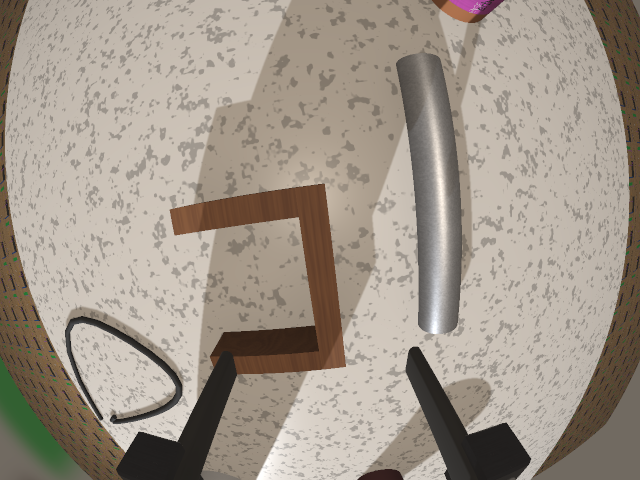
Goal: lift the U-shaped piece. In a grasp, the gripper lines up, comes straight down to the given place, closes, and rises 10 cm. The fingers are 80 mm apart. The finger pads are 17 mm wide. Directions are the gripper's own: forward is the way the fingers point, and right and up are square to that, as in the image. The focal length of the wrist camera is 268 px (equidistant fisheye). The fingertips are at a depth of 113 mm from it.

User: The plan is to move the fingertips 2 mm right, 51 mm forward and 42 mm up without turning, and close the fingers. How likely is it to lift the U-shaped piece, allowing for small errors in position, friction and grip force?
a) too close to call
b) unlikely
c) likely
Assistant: c

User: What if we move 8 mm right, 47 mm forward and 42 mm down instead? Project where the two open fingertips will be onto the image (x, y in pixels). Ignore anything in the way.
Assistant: [275, 369] and [390, 365]

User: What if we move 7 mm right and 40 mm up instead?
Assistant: [238, 285] and [432, 280]

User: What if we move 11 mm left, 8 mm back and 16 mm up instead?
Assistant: [200, 343] and [390, 343]

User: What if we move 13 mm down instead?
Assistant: [240, 383] and [402, 379]
